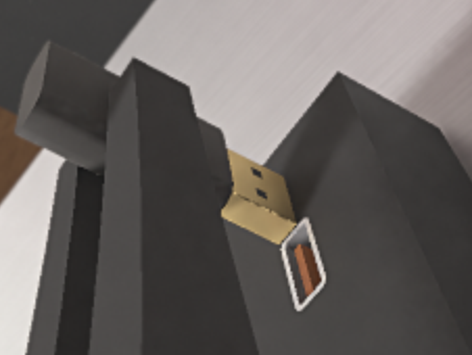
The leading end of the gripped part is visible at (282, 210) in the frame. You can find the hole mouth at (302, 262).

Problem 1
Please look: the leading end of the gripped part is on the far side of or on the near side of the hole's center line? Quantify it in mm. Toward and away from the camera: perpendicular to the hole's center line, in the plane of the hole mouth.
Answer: far side, 11.7 mm
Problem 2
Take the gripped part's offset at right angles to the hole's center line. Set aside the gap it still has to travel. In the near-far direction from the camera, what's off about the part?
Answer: It's too far from the camera.
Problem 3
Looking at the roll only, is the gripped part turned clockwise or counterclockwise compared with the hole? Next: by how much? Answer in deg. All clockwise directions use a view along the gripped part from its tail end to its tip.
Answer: 0.0°
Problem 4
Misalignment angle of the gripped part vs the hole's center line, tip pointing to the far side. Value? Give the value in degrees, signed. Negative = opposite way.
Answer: 0.0
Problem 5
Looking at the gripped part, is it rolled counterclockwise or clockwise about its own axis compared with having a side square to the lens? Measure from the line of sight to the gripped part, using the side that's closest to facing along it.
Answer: clockwise
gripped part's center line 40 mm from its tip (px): (44, 90)
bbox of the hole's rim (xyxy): [284, 222, 322, 306]
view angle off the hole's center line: 60.6°
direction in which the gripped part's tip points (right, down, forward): [0.86, 0.44, 0.25]
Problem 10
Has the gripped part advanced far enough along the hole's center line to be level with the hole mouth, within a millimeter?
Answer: yes
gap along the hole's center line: 0.2 mm
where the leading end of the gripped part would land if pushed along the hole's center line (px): (282, 210)
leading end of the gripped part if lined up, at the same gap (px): (301, 262)
